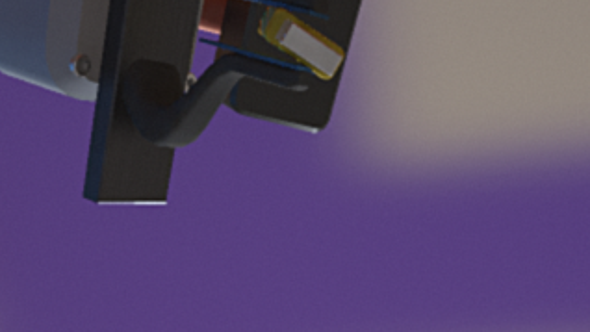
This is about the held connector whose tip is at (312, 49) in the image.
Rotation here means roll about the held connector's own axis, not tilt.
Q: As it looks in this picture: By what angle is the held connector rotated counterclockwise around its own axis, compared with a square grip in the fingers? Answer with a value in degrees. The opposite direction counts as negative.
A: -19
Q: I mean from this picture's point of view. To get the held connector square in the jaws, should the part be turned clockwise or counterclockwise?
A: counterclockwise
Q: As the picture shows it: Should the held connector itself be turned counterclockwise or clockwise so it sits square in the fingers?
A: counterclockwise
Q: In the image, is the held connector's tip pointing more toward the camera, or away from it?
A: toward
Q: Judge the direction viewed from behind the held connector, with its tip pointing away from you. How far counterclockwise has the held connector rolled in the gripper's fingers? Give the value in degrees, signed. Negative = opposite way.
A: 19
